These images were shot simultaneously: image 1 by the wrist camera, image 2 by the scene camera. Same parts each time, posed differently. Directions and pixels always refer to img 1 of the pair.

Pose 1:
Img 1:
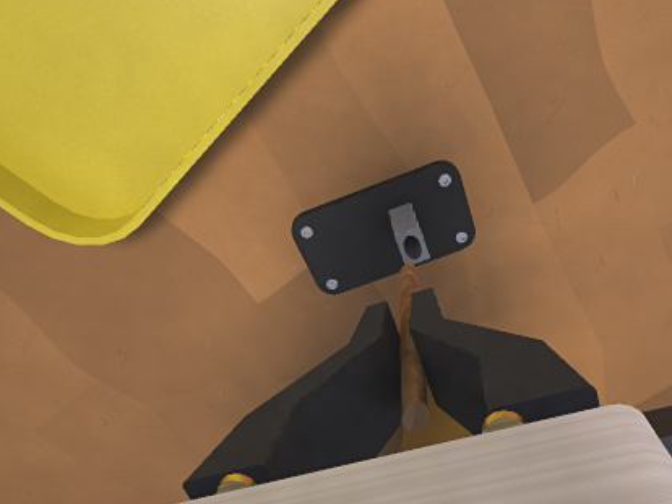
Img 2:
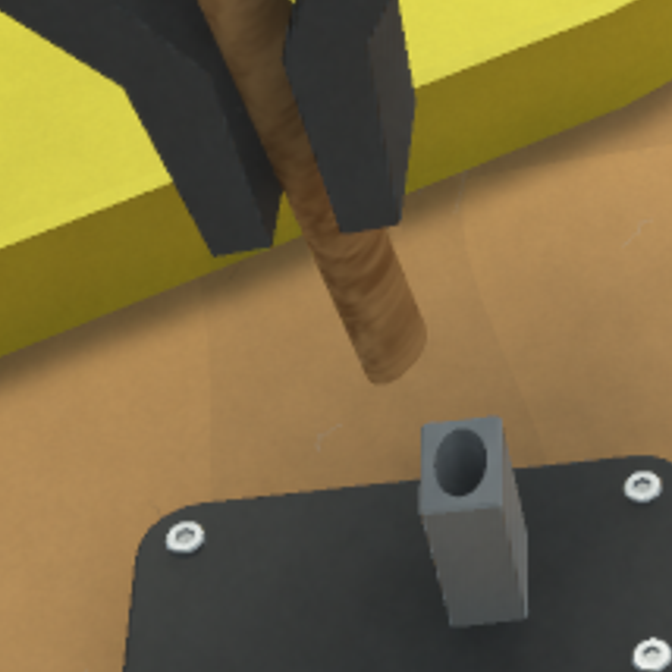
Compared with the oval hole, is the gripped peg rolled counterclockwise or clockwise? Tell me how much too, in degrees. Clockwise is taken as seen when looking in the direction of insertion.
clockwise, 28°
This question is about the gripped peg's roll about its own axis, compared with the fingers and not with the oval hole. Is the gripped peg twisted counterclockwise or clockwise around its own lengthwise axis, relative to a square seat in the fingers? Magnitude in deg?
clockwise, 28°
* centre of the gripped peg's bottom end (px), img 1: (407, 276)
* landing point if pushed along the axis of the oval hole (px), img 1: (400, 249)
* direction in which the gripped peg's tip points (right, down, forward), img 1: [0.01, -0.58, 0.81]

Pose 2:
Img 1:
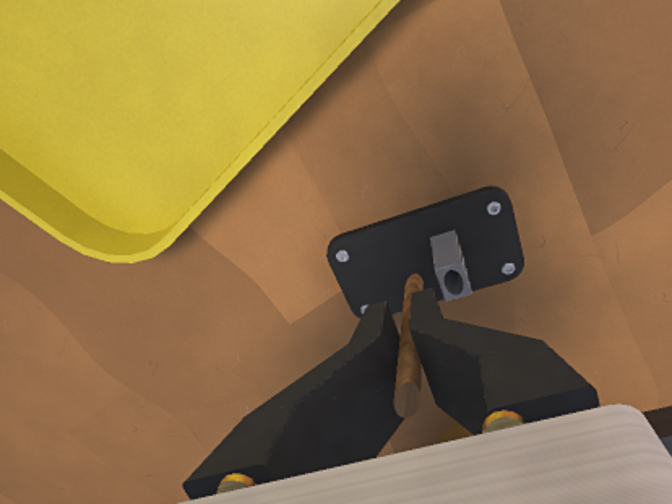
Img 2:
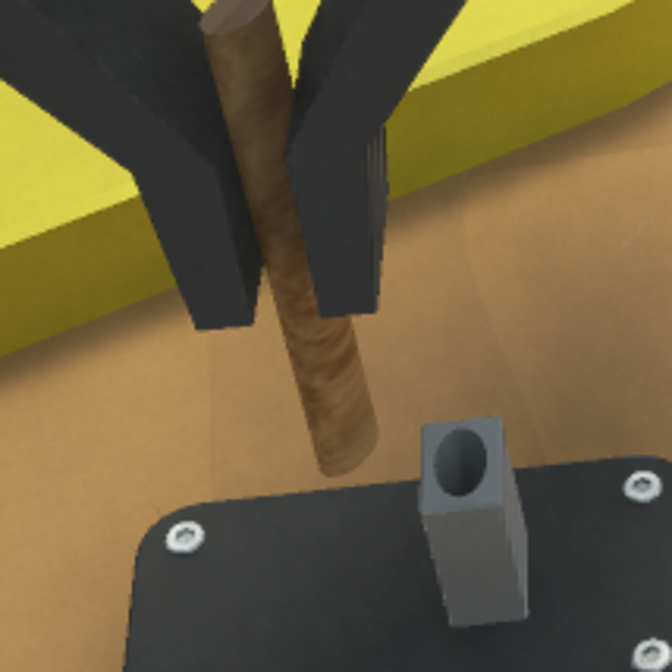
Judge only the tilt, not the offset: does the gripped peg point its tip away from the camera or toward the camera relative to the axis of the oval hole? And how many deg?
away, 9°
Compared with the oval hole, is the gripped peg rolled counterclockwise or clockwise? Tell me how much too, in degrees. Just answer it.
clockwise, 26°
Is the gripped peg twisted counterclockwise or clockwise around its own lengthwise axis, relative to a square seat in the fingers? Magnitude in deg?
clockwise, 26°
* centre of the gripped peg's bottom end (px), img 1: (413, 287)
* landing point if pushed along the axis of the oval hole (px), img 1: (413, 286)
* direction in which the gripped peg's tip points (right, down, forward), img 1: [0.07, -0.46, 0.89]

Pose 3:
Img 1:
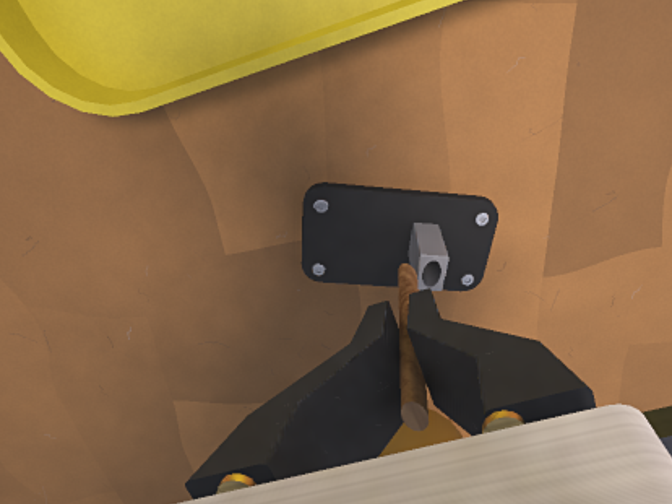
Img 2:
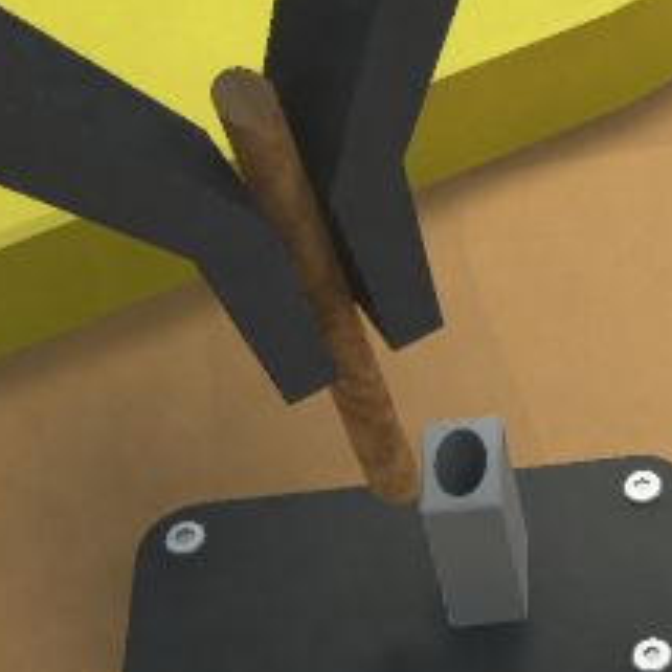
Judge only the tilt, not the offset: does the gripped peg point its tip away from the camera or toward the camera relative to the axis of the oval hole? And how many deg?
away, 2°
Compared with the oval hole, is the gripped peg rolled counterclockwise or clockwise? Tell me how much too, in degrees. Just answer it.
counterclockwise, 26°
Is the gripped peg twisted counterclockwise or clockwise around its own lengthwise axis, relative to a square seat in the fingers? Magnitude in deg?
0°
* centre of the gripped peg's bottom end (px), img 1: (407, 276)
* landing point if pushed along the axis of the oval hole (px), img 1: (407, 275)
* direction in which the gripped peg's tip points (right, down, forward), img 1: [0.01, -0.58, 0.81]
